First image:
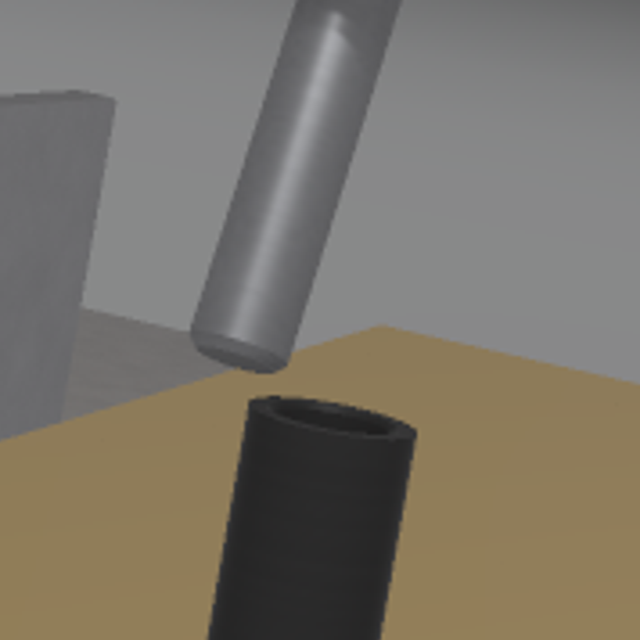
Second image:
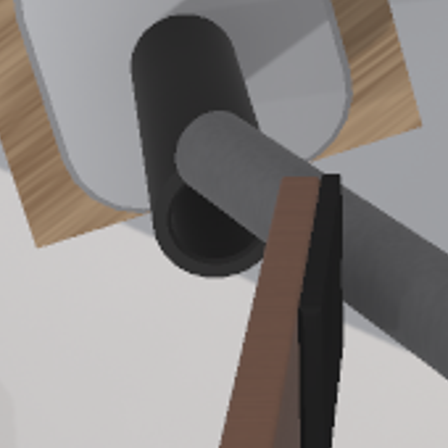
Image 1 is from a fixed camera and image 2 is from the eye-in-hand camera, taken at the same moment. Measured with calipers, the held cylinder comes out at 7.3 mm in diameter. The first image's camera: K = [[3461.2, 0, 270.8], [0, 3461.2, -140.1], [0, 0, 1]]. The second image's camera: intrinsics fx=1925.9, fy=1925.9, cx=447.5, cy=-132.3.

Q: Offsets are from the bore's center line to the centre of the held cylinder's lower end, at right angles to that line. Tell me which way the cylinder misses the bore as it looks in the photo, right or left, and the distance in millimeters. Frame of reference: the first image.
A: Left, 7.4 millimeters
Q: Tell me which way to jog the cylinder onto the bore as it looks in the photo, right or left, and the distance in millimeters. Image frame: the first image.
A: Right, 7.4 millimeters
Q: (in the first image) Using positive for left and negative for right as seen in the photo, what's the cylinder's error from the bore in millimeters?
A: +7.4 mm
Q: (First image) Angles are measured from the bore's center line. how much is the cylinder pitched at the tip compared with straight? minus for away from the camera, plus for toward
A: +20°
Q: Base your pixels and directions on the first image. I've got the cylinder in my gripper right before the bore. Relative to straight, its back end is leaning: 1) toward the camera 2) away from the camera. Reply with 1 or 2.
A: 2
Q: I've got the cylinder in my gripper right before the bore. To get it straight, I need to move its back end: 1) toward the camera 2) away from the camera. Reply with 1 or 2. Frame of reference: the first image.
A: 1
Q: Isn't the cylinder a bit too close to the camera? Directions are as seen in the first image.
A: No
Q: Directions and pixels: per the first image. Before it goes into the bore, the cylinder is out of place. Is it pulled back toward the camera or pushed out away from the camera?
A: Pushed out
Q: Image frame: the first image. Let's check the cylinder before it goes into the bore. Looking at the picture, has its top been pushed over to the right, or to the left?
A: Right
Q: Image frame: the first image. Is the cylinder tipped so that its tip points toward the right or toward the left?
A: Its tip points toward the left.
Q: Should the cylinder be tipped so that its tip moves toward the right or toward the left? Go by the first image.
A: Its tip should move toward the right.
